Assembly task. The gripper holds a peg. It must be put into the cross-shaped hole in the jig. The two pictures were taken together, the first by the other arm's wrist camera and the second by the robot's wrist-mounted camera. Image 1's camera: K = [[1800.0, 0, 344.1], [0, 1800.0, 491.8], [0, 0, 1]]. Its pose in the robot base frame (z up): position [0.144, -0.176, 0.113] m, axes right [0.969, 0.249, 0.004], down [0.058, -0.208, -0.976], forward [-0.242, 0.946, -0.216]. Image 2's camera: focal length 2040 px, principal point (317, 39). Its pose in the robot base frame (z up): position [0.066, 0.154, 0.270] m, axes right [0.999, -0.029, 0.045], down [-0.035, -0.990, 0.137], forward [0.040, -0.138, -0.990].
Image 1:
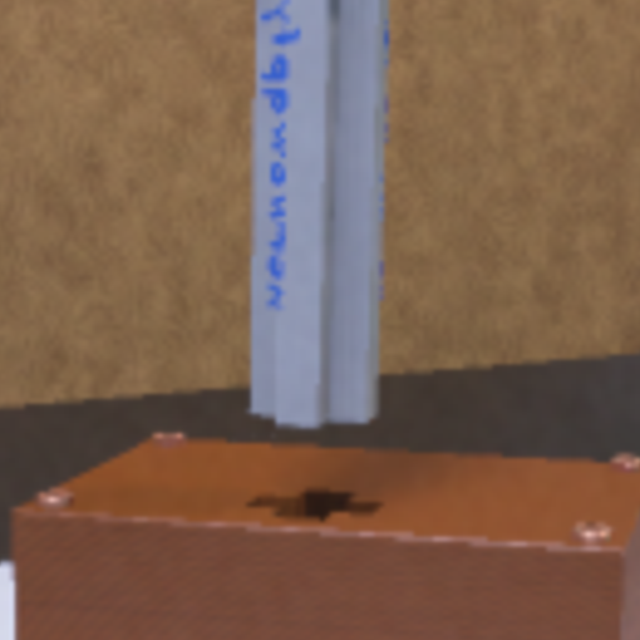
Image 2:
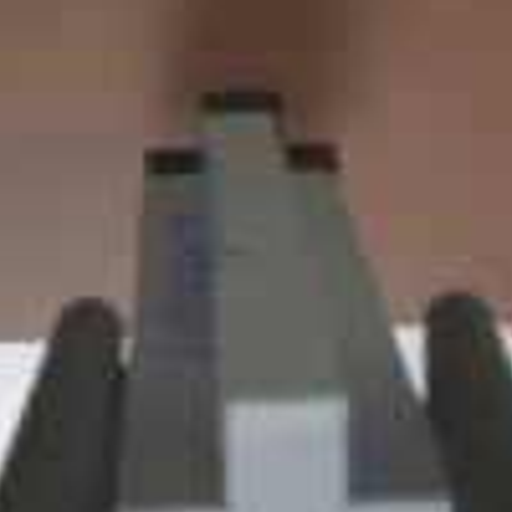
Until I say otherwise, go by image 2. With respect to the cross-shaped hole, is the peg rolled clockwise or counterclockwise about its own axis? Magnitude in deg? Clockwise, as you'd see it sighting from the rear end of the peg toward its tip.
clockwise, 1°
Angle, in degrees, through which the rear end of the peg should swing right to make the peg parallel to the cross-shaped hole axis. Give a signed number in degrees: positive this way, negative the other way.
-1
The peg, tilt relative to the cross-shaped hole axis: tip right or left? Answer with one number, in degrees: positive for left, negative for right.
1
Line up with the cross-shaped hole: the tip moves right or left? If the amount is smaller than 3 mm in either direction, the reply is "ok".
ok
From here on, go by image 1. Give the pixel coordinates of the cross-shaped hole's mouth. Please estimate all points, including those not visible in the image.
(314, 504)
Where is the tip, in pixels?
(313, 416)
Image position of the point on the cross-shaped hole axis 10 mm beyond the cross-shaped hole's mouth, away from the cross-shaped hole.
(314, 445)
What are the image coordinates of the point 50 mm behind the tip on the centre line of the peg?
(320, 108)
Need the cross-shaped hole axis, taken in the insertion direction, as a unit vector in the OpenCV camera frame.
[0.00, 0.98, 0.22]
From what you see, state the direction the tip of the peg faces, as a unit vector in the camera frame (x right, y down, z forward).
[-0.03, 0.97, 0.22]
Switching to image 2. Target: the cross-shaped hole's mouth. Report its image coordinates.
(242, 186)
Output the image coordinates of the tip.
(238, 206)
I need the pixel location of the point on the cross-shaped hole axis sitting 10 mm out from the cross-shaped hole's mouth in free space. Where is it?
(243, 205)
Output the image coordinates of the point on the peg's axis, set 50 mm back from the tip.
(257, 341)
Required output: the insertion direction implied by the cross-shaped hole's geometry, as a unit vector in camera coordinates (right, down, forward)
[-0.04, -0.14, 0.99]
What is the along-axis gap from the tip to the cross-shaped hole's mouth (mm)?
14.7 mm
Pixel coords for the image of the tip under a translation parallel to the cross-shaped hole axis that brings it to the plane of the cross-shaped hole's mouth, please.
(238, 177)
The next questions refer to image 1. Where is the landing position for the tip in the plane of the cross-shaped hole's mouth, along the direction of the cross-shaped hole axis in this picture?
(313, 503)
